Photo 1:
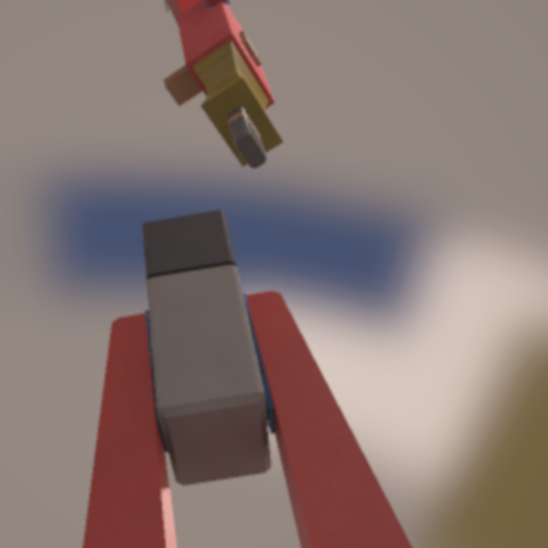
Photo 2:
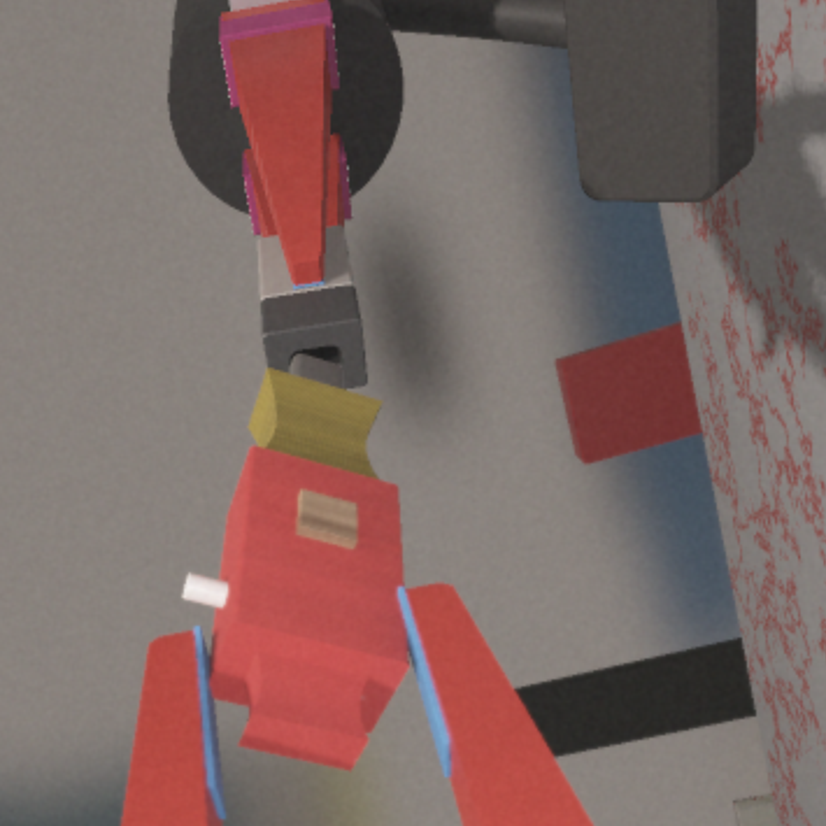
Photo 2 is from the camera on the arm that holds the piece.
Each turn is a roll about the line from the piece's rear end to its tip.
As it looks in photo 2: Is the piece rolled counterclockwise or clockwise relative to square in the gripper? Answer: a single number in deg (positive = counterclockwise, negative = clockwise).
-25
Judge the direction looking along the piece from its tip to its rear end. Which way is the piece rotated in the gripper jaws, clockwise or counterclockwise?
Counterclockwise
